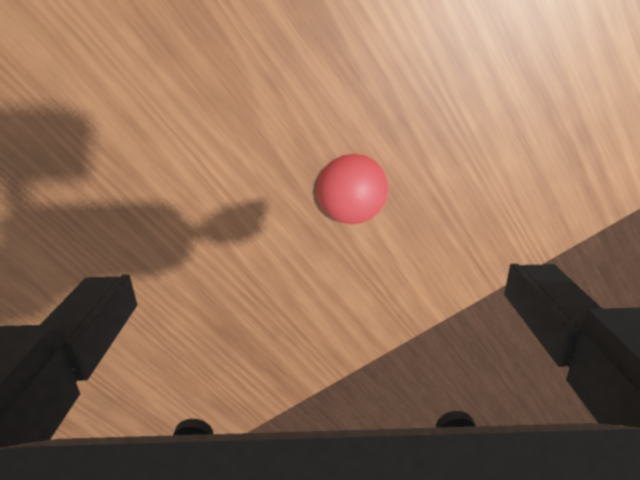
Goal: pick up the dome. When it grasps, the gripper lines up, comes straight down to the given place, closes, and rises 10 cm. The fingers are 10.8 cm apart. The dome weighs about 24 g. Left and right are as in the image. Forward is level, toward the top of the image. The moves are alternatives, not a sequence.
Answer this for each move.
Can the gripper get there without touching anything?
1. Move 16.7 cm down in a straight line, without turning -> Yes
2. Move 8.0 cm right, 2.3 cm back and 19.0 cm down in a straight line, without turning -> No
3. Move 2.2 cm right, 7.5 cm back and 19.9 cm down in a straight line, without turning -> No
